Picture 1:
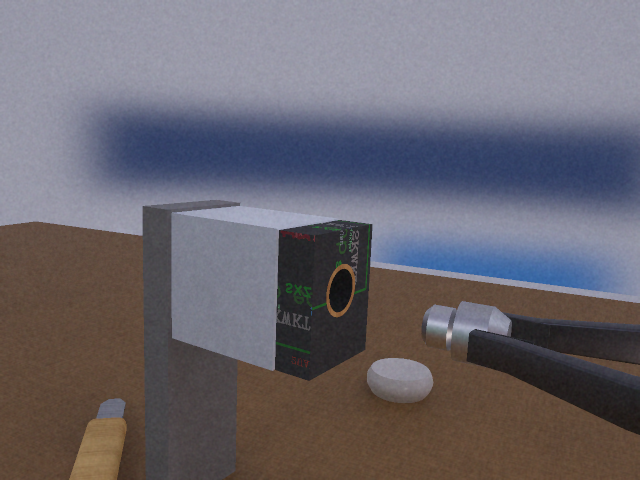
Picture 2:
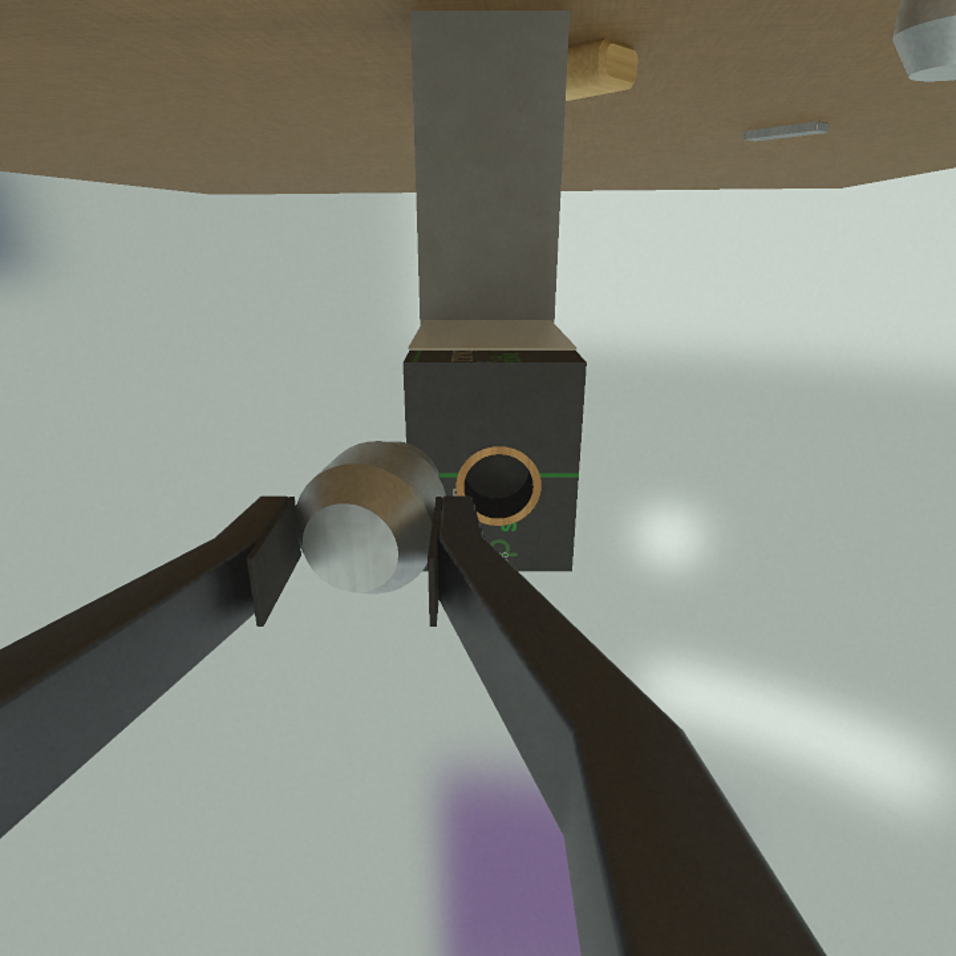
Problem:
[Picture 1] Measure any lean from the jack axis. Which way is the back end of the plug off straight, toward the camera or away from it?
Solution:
Away from the camera, by 8°.
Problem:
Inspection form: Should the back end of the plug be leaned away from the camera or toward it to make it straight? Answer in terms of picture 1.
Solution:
The back end should be leaned 8° toward the camera.
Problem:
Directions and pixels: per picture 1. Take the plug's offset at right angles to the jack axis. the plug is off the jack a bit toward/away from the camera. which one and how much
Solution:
away, 26 mm
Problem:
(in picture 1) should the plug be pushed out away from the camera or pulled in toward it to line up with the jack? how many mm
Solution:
pulled in toward the camera, 26 mm
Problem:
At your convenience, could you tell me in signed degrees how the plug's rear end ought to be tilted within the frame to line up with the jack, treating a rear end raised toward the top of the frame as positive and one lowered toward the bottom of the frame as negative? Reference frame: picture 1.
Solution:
-2°
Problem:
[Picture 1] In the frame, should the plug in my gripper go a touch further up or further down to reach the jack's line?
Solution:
up
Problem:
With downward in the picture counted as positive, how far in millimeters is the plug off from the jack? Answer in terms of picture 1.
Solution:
+6 mm
